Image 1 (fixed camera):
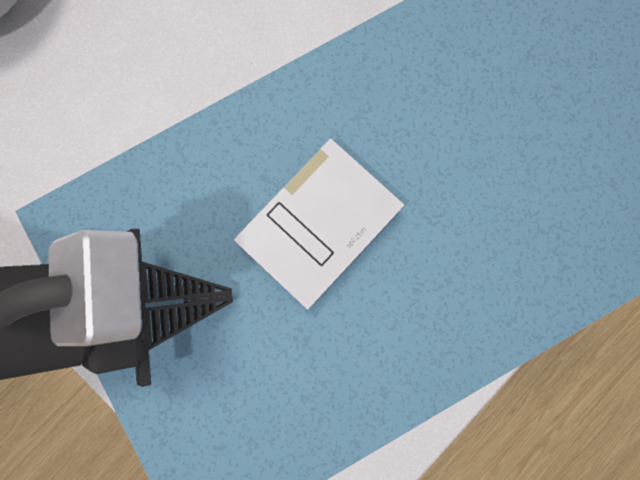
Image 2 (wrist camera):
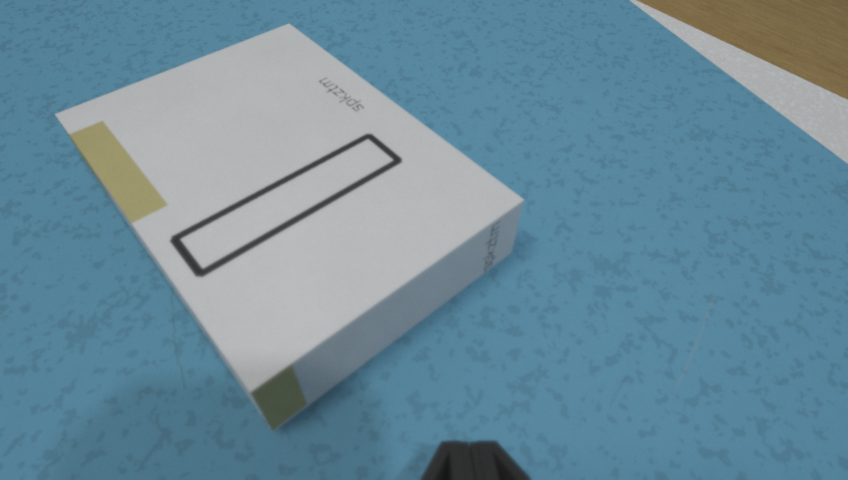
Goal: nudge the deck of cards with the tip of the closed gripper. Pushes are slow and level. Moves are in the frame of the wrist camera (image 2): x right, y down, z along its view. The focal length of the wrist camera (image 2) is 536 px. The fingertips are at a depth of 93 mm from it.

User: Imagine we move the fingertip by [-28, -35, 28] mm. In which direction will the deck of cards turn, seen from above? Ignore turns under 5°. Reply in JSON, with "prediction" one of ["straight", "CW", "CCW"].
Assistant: {"prediction": "straight"}

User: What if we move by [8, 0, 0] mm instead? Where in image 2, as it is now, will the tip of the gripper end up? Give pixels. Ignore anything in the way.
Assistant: [515, 458]

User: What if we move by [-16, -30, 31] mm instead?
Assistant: [387, 274]

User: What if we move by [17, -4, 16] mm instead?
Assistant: [545, 405]
